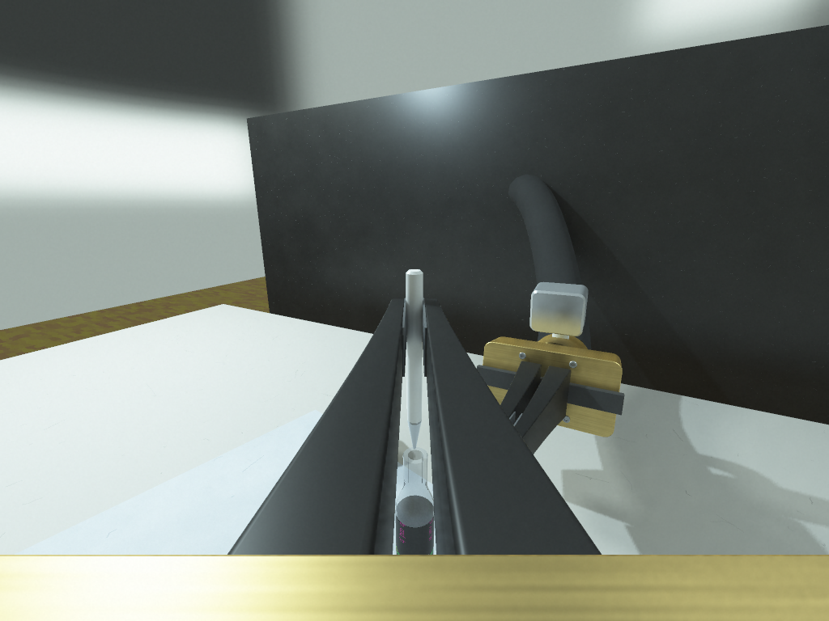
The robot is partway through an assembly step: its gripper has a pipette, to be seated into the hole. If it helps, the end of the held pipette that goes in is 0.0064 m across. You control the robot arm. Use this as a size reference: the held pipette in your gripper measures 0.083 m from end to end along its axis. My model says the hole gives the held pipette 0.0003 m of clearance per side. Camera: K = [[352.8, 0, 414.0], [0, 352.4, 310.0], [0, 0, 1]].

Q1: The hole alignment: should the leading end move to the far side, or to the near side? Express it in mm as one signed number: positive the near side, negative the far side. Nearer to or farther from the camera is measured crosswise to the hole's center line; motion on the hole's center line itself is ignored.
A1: -0.6
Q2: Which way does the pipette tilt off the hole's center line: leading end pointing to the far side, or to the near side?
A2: far side
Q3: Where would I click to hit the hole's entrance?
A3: [415, 455]
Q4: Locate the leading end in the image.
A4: [414, 448]
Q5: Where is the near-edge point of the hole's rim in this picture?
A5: [415, 460]
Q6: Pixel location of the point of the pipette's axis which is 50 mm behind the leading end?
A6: [414, 349]
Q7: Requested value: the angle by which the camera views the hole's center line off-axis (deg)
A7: 51.2°
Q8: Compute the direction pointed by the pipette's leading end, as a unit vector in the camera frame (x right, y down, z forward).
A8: [0.00, 0.95, 0.32]
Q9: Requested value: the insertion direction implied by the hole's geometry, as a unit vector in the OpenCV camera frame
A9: [0.00, 0.96, 0.28]
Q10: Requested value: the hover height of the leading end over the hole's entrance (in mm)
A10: 4.3 mm
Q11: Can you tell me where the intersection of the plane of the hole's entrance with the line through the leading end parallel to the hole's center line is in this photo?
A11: [414, 455]
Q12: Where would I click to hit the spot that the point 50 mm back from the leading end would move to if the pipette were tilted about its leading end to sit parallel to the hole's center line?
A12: [414, 347]
